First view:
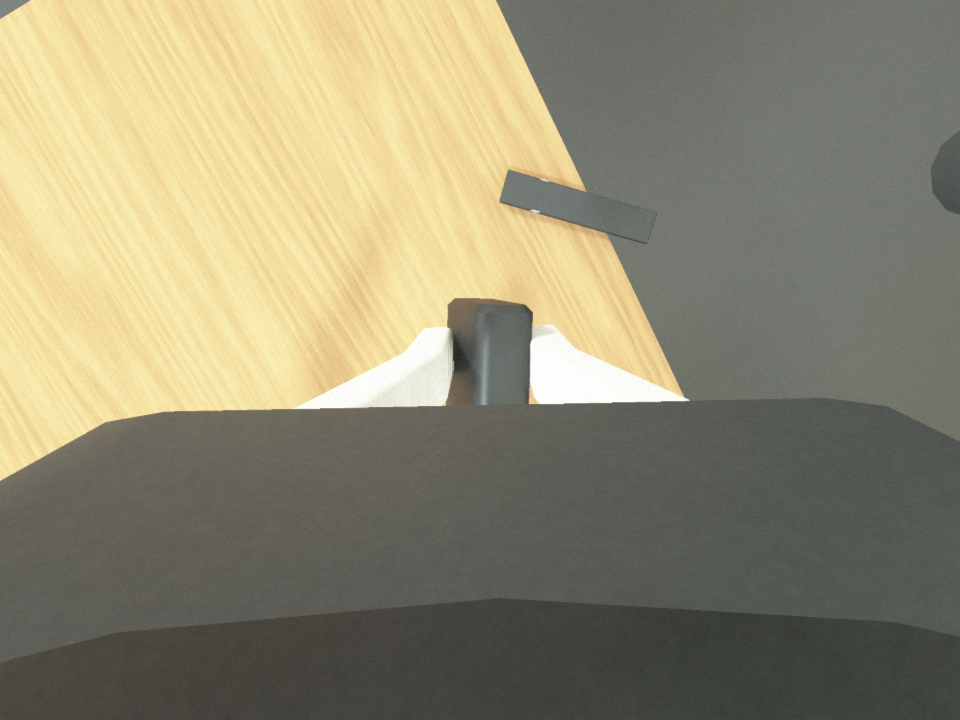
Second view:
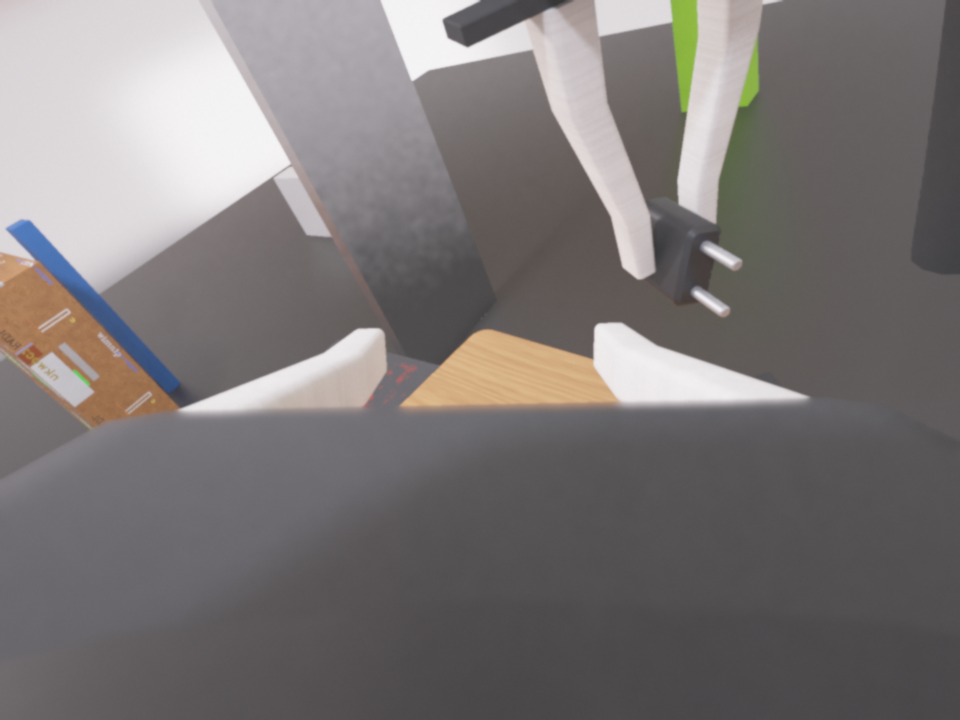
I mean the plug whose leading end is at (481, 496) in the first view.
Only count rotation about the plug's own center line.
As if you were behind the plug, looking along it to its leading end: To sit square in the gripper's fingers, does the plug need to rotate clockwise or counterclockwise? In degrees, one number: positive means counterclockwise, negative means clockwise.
-18.8
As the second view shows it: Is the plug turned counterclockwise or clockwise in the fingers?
clockwise
